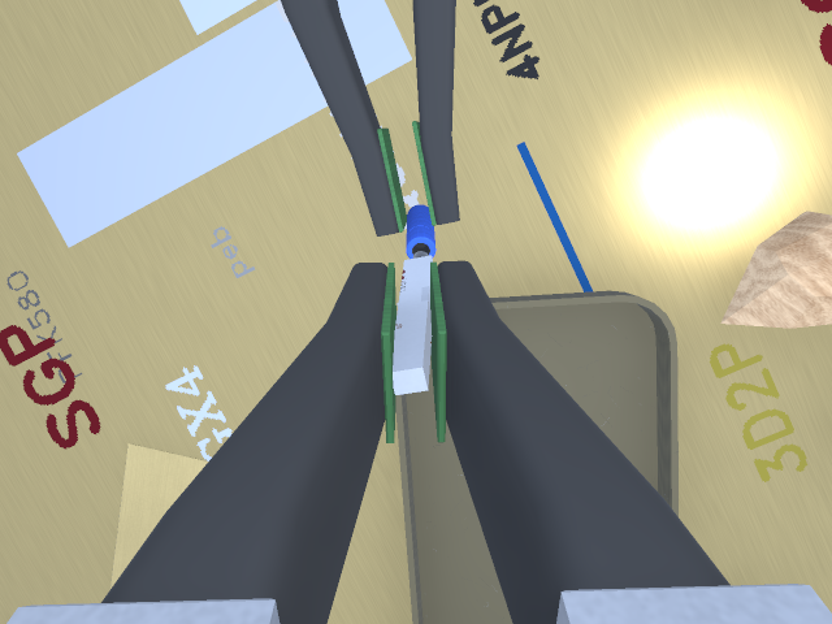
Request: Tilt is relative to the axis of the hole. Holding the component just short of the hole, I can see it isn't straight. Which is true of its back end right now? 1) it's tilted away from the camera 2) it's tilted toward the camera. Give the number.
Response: 2
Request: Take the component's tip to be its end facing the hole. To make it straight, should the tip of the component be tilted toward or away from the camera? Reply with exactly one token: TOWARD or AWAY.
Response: TOWARD
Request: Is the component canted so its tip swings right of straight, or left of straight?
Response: Right
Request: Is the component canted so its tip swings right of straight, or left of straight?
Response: Right
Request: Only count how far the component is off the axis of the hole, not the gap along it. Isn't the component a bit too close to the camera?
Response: Yes
